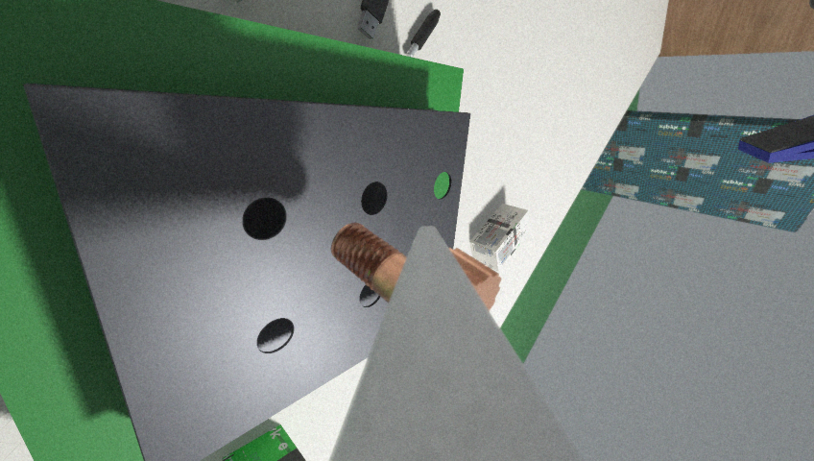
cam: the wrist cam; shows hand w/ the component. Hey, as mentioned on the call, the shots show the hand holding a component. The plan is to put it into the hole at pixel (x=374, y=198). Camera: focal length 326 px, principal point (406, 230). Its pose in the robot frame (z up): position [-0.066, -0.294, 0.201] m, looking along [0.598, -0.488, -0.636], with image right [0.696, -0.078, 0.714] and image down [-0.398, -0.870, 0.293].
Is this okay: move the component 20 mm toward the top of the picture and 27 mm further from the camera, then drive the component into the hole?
Not yet. Tilt the component's rear end 9° toward the top of the picture and 9° nearer to the camera, pivoting on its leading end. Then make that move, and slide it straight in.

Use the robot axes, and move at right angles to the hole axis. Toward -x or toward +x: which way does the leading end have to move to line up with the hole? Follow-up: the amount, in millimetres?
+x, 34 mm

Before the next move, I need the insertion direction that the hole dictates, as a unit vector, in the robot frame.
[0.00, 0.00, -1.00]

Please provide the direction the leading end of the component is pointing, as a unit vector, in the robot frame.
[-0.01, 0.22, -0.97]
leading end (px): (347, 240)
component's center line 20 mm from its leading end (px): (384, 269)
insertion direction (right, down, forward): [-0.71, -0.29, 0.64]
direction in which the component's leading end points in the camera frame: [-0.72, -0.47, 0.50]
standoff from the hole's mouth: 24 mm
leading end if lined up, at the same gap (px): (410, 211)
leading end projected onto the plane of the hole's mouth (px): (312, 222)
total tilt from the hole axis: 13°
